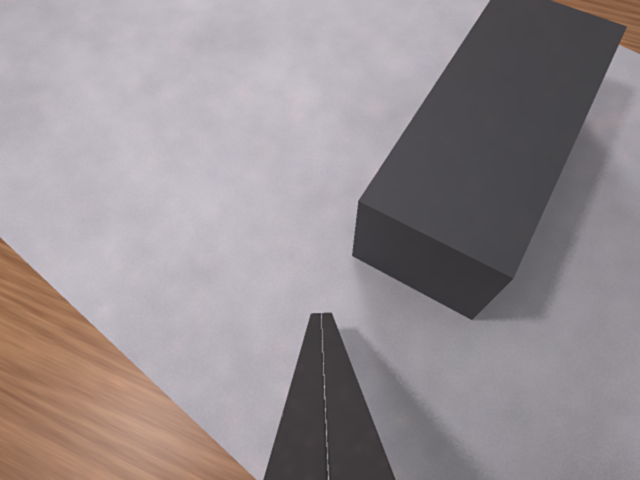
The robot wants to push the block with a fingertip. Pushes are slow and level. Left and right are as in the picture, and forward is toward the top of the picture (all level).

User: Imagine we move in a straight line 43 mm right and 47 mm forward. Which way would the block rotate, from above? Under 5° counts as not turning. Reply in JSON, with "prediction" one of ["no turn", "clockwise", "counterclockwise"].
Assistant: {"prediction": "no turn"}
